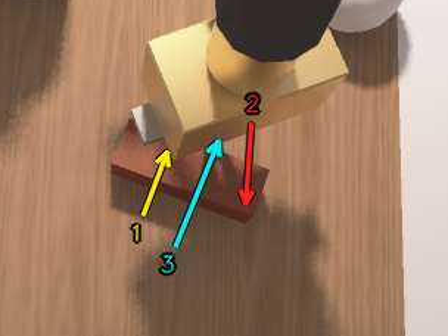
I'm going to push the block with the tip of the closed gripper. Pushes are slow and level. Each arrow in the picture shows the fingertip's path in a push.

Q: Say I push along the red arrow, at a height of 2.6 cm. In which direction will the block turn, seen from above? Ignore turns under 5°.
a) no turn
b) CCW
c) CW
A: c
